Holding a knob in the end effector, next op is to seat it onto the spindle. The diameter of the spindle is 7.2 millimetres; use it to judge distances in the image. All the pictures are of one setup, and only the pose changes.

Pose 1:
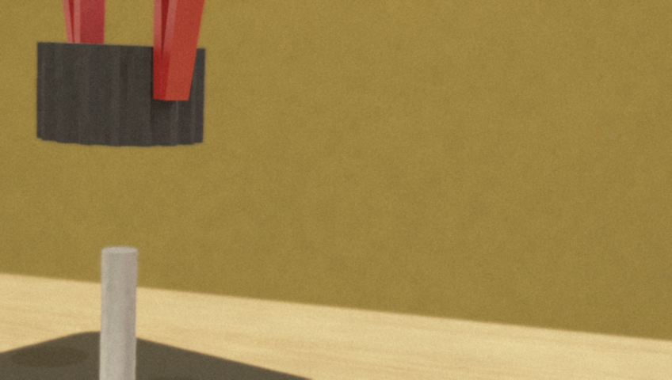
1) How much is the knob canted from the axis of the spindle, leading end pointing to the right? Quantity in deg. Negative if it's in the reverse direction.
0

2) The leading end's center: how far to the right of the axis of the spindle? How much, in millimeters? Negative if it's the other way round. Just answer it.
0.0

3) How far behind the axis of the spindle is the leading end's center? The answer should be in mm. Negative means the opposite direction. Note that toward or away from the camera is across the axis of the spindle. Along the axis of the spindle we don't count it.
0.0
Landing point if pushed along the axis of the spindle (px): x=119, y=250

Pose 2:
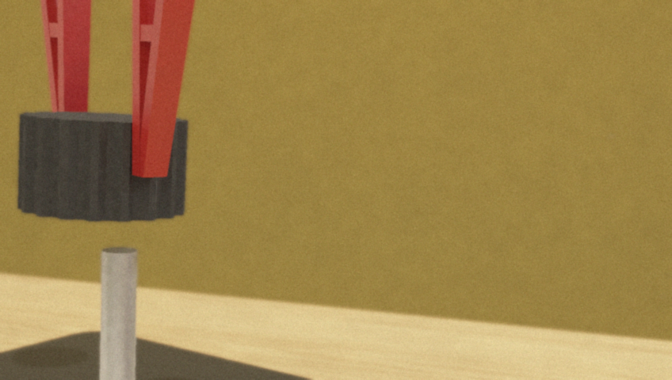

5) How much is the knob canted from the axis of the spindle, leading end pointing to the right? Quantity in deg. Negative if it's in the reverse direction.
-1

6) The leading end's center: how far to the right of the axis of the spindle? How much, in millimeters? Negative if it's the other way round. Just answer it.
-3.6

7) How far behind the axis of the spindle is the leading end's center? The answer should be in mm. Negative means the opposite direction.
-0.7
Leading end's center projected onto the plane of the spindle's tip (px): x=101, y=250

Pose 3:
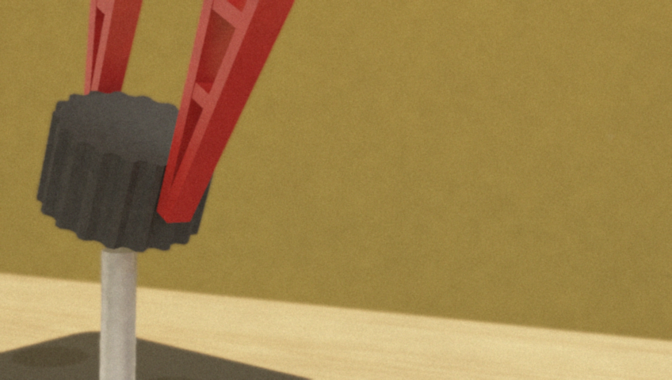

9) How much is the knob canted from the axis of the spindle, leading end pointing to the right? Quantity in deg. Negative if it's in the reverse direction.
-10

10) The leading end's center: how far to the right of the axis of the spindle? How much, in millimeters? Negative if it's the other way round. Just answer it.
-0.1

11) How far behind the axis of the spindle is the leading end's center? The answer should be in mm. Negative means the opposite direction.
0.0
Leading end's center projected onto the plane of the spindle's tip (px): x=118, y=250

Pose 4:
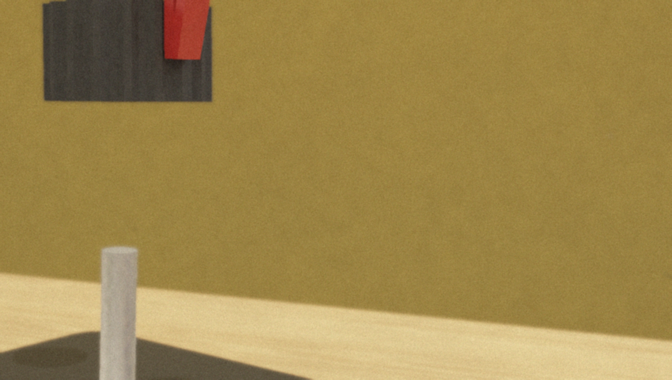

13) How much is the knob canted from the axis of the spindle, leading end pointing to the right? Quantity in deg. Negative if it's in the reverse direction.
1

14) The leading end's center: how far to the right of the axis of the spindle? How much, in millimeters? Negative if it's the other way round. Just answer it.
1.4

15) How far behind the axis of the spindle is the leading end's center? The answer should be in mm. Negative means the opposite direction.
-1.4
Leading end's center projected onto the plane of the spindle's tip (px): x=126, y=251

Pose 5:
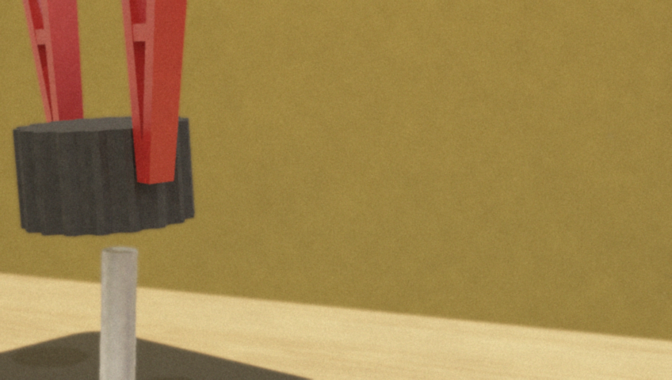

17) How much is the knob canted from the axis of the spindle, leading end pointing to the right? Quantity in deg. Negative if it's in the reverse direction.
5

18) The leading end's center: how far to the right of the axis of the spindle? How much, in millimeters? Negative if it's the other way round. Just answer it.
-2.1

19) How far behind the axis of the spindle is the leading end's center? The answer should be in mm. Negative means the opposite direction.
-10.8
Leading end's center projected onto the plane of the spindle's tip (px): x=108, y=260

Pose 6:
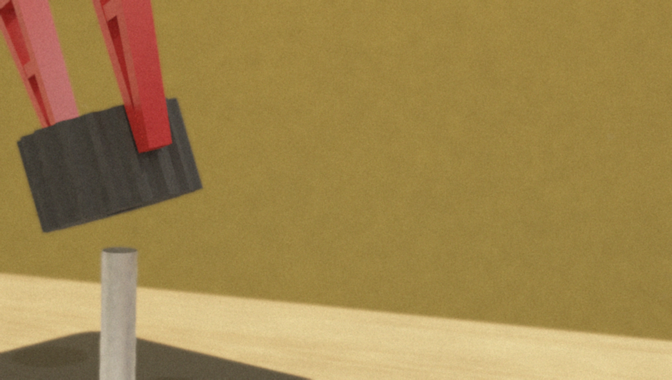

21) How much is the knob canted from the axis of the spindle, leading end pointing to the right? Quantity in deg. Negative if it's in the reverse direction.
17

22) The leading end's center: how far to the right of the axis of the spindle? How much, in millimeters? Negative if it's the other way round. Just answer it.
0.8

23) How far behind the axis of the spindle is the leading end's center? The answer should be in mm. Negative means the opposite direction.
-1.5
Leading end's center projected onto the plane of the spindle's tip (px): x=123, y=251

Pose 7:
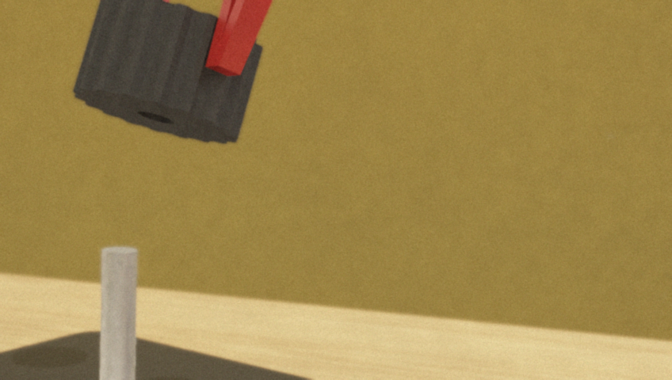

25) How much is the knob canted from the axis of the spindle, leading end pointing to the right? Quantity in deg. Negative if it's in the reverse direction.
-15

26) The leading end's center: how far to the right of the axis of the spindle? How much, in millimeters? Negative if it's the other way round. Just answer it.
6.8

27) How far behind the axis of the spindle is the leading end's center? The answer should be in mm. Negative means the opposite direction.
-8.1
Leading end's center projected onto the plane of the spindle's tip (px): x=153, y=257

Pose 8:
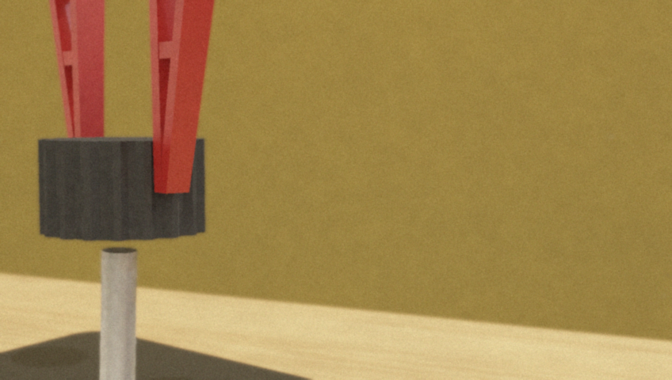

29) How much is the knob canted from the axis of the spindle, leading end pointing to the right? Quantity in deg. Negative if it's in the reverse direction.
2

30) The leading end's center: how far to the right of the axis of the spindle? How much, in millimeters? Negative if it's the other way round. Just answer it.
0.8

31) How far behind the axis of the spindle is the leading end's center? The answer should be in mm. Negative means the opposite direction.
-1.1
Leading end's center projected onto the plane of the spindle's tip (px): x=123, y=251
